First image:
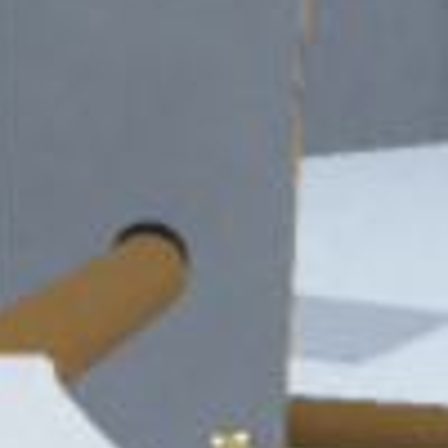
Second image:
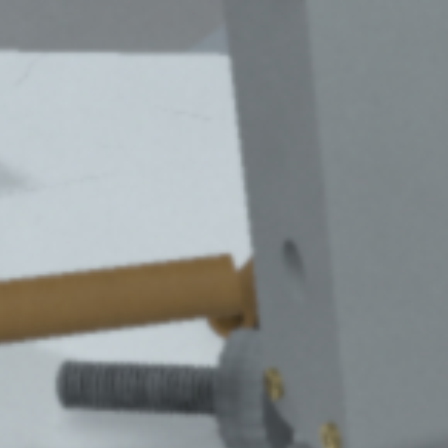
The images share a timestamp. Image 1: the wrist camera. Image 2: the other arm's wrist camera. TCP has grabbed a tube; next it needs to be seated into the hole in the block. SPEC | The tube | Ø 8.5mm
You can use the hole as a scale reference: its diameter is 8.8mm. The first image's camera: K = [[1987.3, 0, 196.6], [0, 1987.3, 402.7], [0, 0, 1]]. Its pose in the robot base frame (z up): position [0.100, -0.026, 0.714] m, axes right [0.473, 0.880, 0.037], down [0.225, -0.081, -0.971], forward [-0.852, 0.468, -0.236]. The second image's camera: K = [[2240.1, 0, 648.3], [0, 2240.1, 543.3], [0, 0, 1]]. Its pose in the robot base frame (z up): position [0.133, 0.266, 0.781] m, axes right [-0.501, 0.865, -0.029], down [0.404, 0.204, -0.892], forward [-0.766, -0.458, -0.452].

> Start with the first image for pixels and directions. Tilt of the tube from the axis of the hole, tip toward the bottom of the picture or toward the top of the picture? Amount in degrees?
down, 2 deg
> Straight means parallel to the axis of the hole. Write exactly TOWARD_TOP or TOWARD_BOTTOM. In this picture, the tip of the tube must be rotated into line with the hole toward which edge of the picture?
TOWARD_TOP
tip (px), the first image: [147, 273]
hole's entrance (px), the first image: [148, 259]
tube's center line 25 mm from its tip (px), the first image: [95, 308]
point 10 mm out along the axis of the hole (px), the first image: [141, 275]
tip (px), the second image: [233, 284]
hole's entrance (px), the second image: [294, 270]
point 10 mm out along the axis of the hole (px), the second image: [225, 284]
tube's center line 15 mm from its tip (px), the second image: [122, 297]
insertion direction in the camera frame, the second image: [0.88, -0.24, 0.41]
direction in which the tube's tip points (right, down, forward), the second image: [0.93, -0.16, 0.33]
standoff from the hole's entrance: 9.0 mm
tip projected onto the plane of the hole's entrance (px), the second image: [295, 271]
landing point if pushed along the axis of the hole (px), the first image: [154, 260]
